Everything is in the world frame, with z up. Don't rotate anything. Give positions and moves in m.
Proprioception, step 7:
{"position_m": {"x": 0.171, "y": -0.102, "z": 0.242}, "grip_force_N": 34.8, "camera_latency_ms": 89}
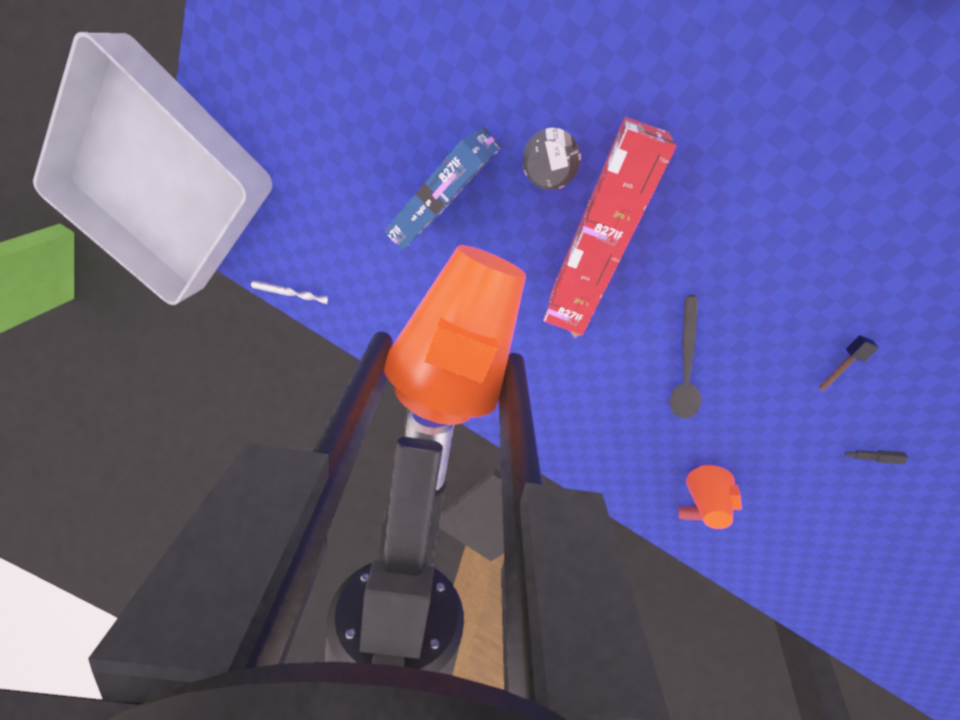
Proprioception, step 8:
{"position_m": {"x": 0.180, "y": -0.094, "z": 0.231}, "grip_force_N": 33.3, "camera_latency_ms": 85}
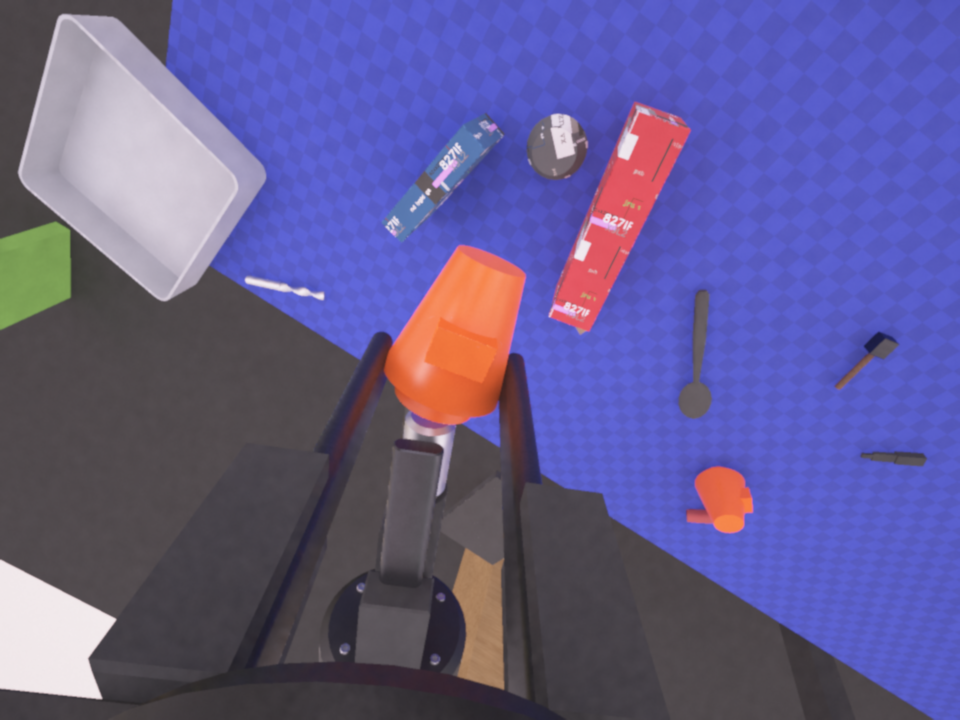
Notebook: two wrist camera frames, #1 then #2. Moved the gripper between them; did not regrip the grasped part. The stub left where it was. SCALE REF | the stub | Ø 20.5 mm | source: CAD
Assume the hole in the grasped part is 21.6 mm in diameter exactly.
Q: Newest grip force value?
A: 33.3 N
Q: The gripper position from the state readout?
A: {"x": 0.180, "y": -0.094, "z": 0.231}
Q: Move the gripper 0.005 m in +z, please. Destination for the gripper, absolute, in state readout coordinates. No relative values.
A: {"x": 0.180, "y": -0.094, "z": 0.236}
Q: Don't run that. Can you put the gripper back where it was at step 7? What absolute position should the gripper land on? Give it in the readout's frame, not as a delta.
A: {"x": 0.171, "y": -0.102, "z": 0.242}
